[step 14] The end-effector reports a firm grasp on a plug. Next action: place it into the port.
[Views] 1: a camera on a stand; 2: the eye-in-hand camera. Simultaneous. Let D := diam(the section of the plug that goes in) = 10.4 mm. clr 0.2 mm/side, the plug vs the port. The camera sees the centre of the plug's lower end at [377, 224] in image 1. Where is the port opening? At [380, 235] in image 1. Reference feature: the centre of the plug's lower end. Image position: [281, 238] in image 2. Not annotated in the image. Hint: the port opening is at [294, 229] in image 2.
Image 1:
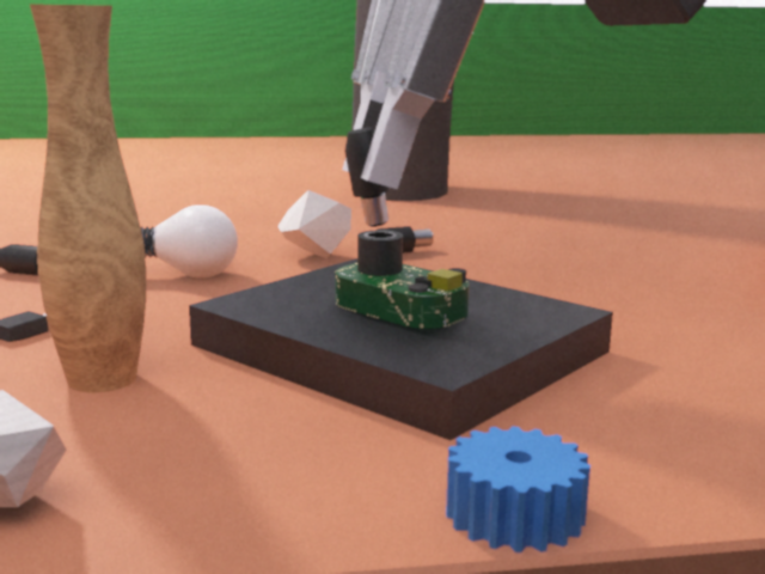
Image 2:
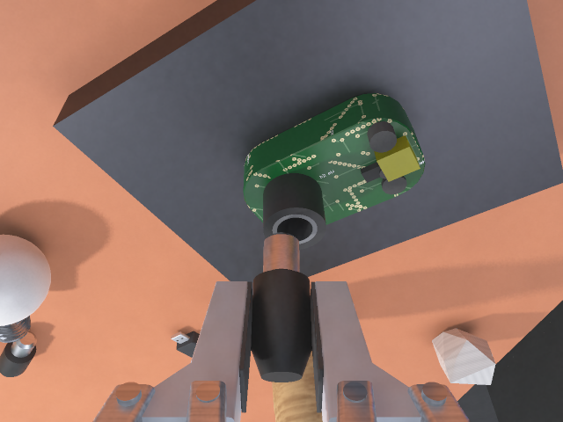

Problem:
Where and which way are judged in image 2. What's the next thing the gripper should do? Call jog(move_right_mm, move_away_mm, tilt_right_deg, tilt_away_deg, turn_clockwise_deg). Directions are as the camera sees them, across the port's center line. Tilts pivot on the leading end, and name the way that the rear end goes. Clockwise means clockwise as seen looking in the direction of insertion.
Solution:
jog(4.1, 0.4, 2, -11, 0)
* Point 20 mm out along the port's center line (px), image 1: [380, 187]
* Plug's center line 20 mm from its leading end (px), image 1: [369, 178]
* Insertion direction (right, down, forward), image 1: [-0.01, 0.96, 0.29]
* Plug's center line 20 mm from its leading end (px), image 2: [281, 302]
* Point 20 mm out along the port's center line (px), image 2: [298, 284]
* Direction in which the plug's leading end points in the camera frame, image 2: [0.00, -0.83, 0.55]
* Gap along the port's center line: 0.004 m
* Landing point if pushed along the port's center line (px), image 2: [281, 229]
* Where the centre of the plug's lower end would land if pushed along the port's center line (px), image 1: [377, 232]
